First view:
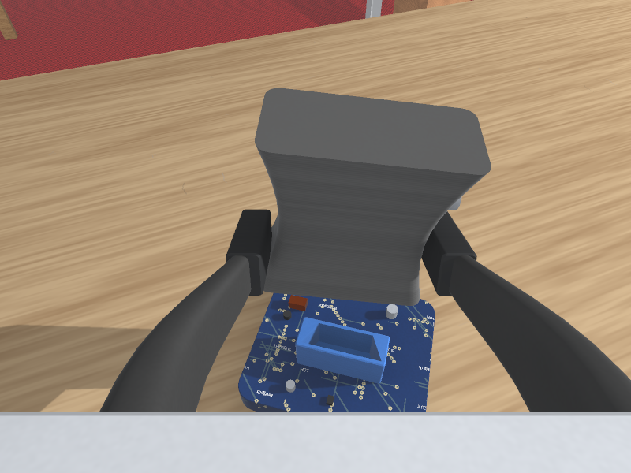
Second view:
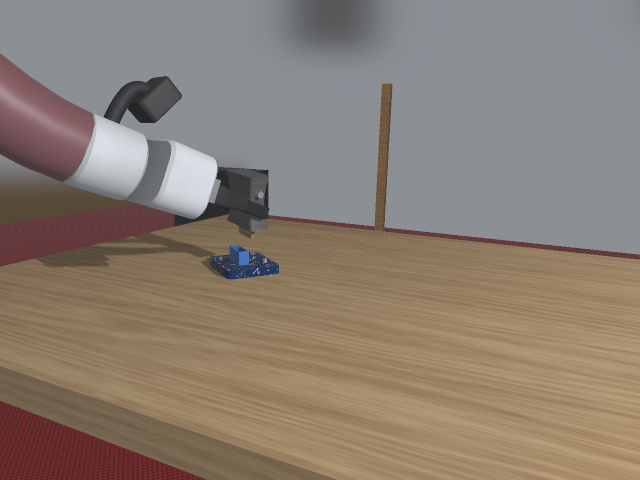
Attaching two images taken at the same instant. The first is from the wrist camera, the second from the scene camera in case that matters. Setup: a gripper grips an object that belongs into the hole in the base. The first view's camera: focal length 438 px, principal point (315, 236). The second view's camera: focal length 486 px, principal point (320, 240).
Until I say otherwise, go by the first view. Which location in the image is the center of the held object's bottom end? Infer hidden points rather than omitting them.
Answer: (335, 289)
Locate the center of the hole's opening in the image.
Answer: (342, 340)
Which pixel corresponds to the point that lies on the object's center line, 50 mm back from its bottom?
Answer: (357, 193)
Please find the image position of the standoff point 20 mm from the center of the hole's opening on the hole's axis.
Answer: (345, 310)
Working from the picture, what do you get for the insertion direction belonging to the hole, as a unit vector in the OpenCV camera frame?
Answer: [0.00, 0.67, 0.74]
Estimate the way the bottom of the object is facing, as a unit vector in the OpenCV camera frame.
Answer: [-0.09, 0.62, 0.78]
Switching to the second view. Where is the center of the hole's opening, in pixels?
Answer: (239, 248)
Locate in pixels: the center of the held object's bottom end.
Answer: (247, 235)
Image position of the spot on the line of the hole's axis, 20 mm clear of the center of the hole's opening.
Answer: (238, 231)
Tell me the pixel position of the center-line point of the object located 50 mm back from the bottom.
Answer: (247, 192)
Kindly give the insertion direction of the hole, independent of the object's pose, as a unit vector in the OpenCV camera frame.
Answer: [-0.03, 0.98, 0.21]
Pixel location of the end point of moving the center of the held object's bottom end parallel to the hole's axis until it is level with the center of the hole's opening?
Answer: (247, 246)
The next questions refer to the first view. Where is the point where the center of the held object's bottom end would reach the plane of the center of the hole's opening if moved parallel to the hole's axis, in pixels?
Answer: (333, 308)
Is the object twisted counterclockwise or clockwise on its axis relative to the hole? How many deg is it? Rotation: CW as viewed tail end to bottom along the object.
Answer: Counterclockwise, 12°
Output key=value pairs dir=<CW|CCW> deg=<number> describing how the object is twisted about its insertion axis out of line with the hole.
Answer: dir=CCW deg=12
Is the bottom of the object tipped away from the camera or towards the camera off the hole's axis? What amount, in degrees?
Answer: Away, 3°
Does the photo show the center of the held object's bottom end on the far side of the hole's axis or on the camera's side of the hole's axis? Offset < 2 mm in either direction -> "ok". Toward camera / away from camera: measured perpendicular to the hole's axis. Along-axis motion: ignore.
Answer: Far side
